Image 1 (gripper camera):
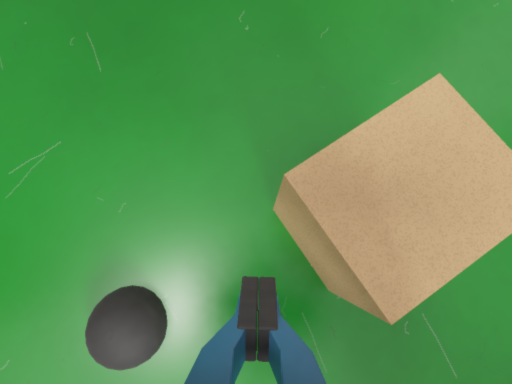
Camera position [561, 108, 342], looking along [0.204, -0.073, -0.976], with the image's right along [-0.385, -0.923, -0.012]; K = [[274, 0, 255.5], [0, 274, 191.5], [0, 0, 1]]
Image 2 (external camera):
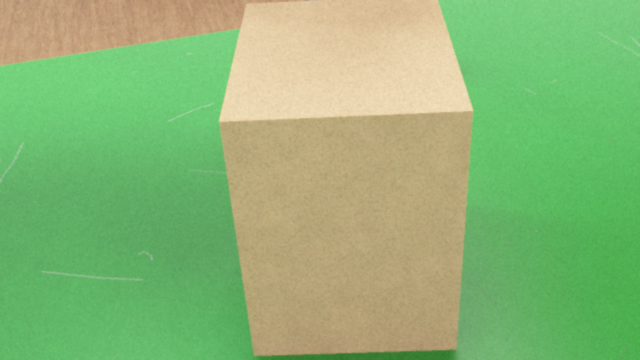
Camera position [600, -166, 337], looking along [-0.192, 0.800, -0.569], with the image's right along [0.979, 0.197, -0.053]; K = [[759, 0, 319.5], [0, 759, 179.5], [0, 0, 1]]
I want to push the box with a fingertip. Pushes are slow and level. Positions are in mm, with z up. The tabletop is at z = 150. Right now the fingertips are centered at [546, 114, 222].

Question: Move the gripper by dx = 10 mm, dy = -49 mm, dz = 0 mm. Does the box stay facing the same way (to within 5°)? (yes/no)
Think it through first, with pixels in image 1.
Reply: The push goes from [258, 291] to [353, 224].
In image 1, it goes mostly right.
The center of mass is at [372, 205]. Projected to the push's height, it's at [396, 195].
The push's line passes through the center of mass.
Pushing right, through the center of mass, slides it with almost no turn.
Answer: yes

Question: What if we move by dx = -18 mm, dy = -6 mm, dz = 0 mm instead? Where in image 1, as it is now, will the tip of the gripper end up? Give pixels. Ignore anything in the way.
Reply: [288, 329]

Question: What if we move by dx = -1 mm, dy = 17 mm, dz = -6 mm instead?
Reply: [222, 309]
